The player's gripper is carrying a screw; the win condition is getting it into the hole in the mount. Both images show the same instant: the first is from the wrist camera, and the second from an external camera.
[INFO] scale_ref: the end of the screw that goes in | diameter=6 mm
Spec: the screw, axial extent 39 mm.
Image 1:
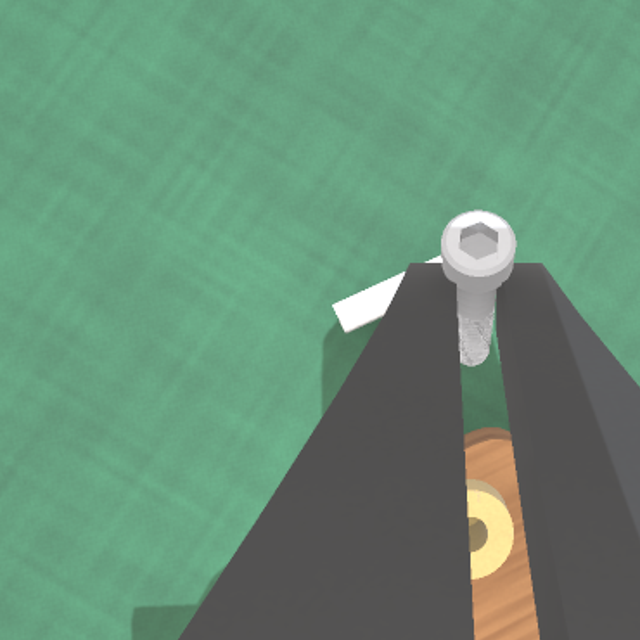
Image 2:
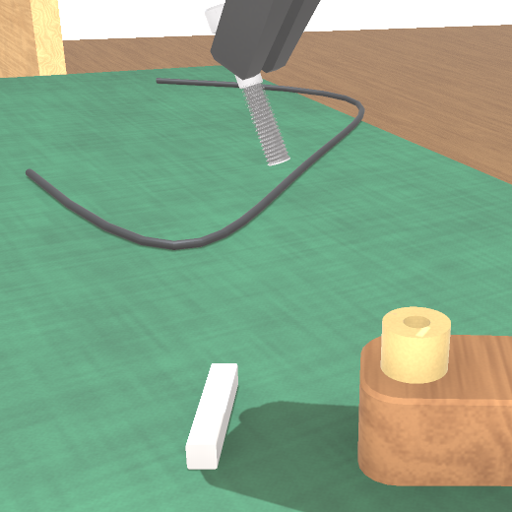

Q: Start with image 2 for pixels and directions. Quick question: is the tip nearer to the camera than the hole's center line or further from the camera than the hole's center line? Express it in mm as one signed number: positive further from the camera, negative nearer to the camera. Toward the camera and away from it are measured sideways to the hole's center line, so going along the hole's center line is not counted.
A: 15.2
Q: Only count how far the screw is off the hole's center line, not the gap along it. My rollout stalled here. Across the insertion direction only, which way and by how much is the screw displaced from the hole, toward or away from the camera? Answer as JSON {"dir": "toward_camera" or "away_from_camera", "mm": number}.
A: {"dir": "away_from_camera", "mm": 15.2}
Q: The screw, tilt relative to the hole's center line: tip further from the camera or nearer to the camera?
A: nearer
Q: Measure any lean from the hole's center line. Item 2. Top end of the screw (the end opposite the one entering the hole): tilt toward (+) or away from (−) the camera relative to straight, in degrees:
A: -9°
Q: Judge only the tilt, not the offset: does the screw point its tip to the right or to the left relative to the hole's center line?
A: right
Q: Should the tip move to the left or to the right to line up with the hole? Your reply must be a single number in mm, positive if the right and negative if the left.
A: 35.0
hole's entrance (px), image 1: (470, 534)
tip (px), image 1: (471, 349)
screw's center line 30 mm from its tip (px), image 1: (476, 270)
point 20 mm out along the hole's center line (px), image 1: (475, 561)
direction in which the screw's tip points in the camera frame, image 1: [-0.07, 0.46, 0.88]
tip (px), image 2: (279, 162)
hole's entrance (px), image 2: (416, 321)
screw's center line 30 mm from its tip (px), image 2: (235, 41)
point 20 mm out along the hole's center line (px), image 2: (420, 249)
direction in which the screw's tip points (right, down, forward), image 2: [0.27, 0.91, 0.31]
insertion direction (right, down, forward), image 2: [-0.08, 0.90, 0.42]
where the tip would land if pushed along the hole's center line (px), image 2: (281, 294)
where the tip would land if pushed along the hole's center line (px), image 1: (464, 346)
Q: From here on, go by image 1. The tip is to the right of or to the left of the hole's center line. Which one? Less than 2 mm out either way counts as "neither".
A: neither
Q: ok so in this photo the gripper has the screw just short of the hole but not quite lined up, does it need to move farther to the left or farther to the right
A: farther to the right
